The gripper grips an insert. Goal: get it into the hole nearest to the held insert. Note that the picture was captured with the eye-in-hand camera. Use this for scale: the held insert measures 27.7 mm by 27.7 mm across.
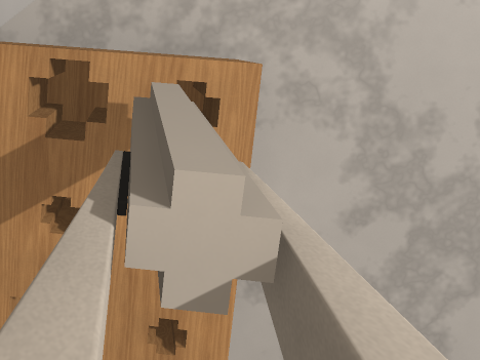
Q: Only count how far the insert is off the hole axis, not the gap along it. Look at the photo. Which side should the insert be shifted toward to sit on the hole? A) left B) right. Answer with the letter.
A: B
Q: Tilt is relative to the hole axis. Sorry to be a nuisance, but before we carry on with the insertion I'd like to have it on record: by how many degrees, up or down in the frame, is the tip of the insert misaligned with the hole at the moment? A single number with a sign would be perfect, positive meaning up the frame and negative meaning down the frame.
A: +2°
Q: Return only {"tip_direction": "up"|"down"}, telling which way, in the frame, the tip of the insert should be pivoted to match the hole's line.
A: {"tip_direction": "down"}
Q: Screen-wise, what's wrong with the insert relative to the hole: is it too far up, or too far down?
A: It's too far up on the screen.
